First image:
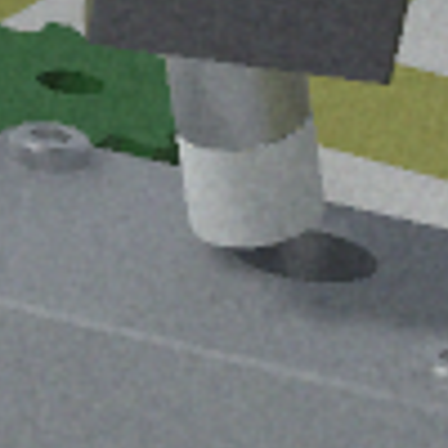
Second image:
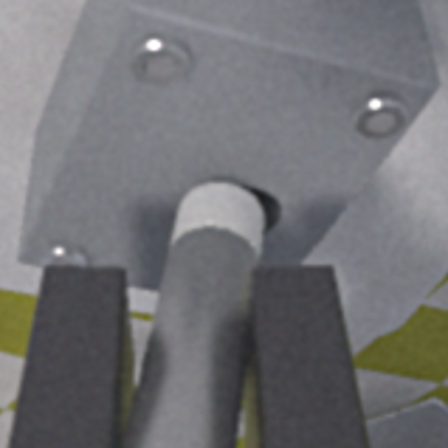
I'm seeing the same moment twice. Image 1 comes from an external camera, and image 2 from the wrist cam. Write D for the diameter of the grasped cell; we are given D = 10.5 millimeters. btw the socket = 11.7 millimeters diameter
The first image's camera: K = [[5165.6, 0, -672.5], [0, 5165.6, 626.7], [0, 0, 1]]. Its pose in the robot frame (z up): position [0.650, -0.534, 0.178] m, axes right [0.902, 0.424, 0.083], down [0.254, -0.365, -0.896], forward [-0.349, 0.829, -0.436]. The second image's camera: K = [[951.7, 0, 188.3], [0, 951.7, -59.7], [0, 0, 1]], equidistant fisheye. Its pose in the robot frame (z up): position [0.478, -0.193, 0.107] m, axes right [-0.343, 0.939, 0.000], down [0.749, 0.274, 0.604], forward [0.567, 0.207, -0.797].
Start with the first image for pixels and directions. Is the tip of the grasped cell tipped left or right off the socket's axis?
right

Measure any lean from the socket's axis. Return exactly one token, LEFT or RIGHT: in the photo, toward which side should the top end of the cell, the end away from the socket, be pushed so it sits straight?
RIGHT

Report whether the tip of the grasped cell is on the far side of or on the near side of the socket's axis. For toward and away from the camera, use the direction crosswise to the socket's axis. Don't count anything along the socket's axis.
near side

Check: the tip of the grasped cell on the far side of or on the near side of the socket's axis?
near side

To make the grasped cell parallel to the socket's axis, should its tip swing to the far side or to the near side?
near side

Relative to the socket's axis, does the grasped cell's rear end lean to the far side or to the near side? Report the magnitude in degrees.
near side, 10 degrees
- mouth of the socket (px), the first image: (304, 254)
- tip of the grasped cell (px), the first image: (258, 217)
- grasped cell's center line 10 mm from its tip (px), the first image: (241, 105)
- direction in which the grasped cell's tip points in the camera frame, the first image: [0.22, 0.83, 0.52]
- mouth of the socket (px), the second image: (236, 213)
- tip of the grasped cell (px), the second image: (221, 215)
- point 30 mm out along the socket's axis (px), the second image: (245, 425)
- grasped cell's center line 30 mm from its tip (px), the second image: (189, 391)
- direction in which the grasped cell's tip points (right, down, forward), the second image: [0.13, -0.34, 0.93]
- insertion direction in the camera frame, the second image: [0.00, -0.60, 0.80]
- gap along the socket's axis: 3.5 mm
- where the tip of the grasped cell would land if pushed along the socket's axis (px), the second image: (220, 193)
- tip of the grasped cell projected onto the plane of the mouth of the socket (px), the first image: (251, 258)

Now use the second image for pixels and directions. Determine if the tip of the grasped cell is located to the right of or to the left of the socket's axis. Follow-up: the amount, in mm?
left, 2.0 mm

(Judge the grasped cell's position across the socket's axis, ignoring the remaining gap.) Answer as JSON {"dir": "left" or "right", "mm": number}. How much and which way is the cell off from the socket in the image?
{"dir": "left", "mm": 2.0}
